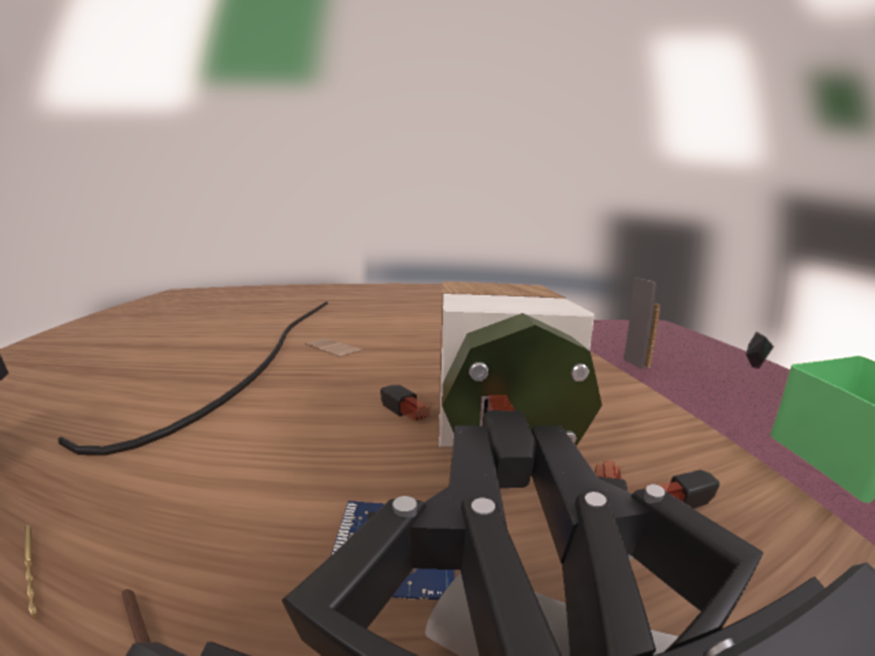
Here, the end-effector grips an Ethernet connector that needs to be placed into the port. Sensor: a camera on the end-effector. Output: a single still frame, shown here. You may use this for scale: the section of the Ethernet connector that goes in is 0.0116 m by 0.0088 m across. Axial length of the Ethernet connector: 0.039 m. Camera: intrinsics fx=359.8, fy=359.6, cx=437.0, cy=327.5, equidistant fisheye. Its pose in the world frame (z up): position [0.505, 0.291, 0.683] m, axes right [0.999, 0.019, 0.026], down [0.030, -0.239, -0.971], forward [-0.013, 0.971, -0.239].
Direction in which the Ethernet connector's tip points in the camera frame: [0.02, -0.24, 0.97]
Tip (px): (496, 409)
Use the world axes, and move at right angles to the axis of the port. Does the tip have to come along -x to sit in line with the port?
Yes
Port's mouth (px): (493, 413)
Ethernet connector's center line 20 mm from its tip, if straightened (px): (504, 437)
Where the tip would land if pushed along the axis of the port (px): (496, 409)
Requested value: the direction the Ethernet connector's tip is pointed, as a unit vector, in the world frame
[0.00, 1.00, 0.00]
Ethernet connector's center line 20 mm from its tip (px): (504, 437)
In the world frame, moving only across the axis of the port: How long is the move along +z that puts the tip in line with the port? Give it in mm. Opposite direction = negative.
-1.8
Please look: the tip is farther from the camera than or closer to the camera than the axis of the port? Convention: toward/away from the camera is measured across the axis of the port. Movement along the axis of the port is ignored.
Closer
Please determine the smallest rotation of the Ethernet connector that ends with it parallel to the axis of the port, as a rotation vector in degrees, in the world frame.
[0, 0, 0]
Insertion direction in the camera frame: [0.02, -0.24, 0.97]
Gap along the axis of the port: 0.2 mm
